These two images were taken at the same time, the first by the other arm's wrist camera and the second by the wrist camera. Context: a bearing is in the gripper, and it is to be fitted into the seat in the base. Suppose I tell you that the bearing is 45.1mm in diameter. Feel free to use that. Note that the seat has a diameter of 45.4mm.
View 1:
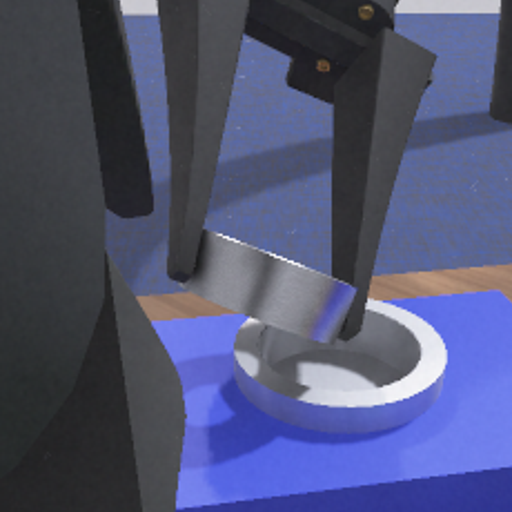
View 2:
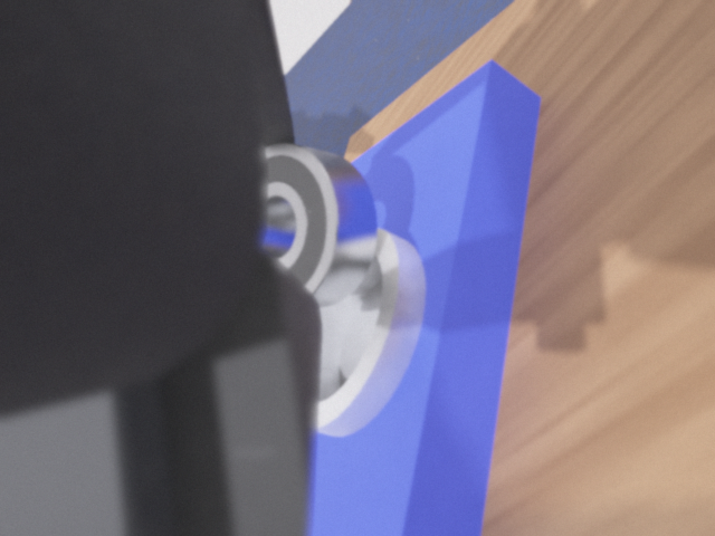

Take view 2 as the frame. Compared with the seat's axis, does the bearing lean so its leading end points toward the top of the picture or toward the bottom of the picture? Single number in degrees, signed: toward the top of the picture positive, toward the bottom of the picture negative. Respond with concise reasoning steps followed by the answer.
Leading end at (315, 230)
10 mm back along its center line: (290, 228)
If it were straight, that would be at (285, 216)
The difference has a component of 10.2 px toward the bottom of the picture
At about 3.55 px/mm, that's 10.2 / 3.55 = 2.9 mm
Its tail end leans asin(2.9 / 10) = 17° that way, so its leading end points toward the top of the picture
Final answer: 17
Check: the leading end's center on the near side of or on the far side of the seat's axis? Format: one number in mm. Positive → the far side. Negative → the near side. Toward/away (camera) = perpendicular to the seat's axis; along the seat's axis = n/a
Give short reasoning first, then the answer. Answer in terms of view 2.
View 2: leading end at (315, 230), seat at (334, 322)
View 1: leading end at (256, 313), seat at (338, 344)
Let g be the gap along the axis, d the offset away from view 2's camera, and s the offset downward in view 2
s ≈ -22.2 mm
In view 2 it looks 14.9 mm out along the axis: 0.91 g + 0.42 d + 0.04 s = 14.9
In view 1 it looks 6.8 mm out along the axis: 0.85 g - 0.52 d - 0.02 s = 6.8
Solving: g = 13.1 mm, d = 9.2 mm
Final answer: 9.2
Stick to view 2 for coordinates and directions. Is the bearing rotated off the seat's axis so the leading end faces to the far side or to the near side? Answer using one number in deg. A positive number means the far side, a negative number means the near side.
28
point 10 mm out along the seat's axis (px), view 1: (341, 313)
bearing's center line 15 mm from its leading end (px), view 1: (276, 260)
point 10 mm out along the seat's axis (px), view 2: (304, 310)
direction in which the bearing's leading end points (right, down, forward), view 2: [0.63, -0.01, 0.77]
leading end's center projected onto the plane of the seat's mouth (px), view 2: (353, 248)
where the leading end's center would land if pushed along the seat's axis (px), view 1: (256, 354)
